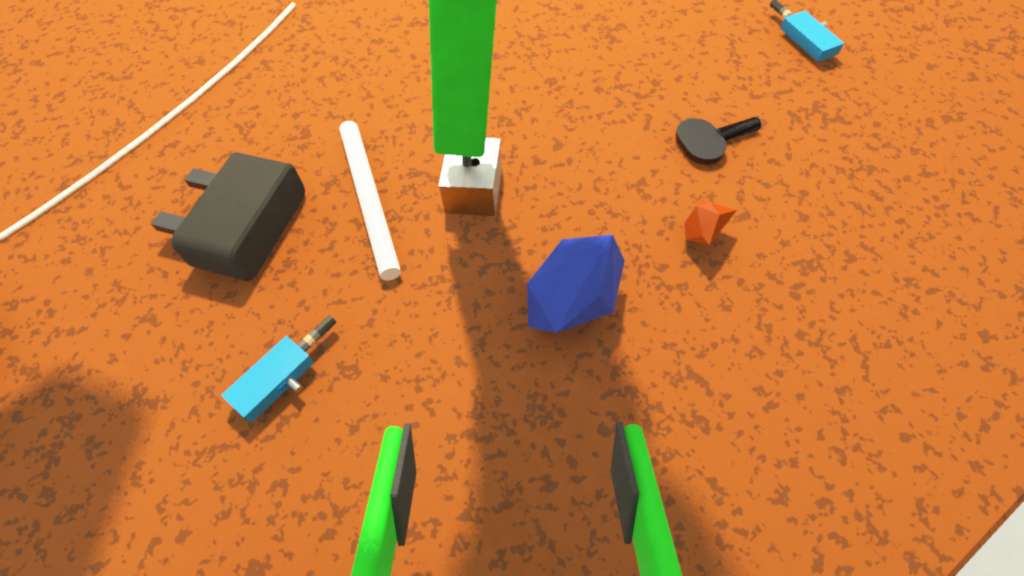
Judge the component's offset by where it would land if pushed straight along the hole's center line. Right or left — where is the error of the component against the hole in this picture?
Left
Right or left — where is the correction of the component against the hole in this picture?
Right
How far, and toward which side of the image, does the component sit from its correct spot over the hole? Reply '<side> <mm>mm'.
left 3.0mm
